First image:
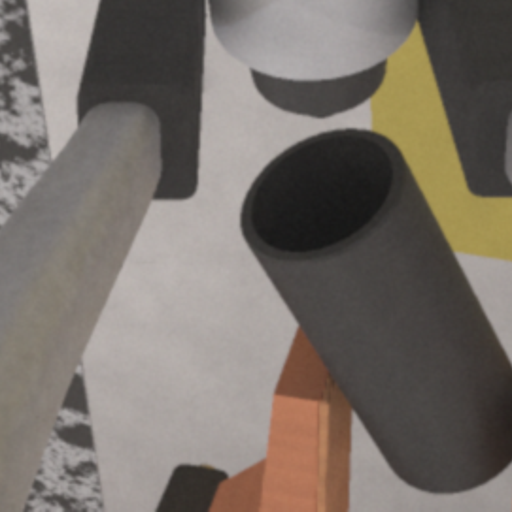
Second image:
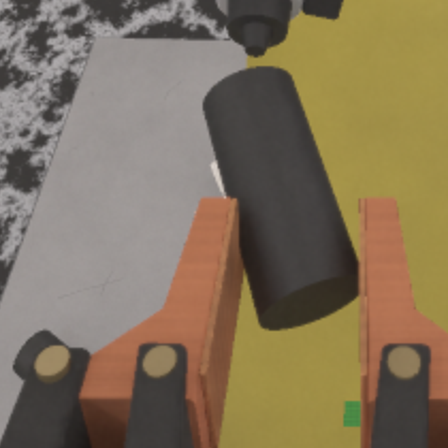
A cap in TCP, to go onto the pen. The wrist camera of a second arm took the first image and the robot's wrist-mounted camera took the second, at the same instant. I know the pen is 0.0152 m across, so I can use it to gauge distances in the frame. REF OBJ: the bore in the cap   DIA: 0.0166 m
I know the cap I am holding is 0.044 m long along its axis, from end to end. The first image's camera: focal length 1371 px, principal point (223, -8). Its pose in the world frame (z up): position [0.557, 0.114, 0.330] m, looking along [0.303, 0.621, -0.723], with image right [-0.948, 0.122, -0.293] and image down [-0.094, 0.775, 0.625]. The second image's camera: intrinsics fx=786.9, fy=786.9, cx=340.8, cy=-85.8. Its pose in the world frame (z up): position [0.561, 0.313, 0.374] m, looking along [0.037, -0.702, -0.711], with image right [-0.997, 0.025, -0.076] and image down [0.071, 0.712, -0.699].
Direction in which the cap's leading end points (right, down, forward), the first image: [-0.42, -0.74, -0.52]
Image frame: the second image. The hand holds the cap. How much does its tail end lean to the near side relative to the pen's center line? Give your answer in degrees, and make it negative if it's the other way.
+4
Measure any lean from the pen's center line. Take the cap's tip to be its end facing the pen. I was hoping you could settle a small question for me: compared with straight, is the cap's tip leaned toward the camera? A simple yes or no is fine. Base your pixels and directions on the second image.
No
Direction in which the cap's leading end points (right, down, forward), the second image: [-0.33, -0.68, 0.65]
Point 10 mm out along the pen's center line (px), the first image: (326, 166)
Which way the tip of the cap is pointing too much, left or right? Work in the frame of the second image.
It points too much to the left.
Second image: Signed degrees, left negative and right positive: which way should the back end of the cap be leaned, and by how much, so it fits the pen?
-20°
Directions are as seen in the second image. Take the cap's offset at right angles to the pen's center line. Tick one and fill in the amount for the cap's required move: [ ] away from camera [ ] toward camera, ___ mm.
Away from camera, 2 mm
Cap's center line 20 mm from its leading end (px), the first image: (386, 305)
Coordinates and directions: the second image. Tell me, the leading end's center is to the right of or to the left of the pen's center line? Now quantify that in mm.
1 mm left
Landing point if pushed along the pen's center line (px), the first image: (314, 117)
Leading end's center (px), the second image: (248, 94)
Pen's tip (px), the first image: (321, 102)
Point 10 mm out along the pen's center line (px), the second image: (251, 91)
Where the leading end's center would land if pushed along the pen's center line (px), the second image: (253, 46)
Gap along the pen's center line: 12 mm
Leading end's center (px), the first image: (320, 191)
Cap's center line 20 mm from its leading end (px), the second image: (275, 180)
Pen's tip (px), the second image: (255, 51)
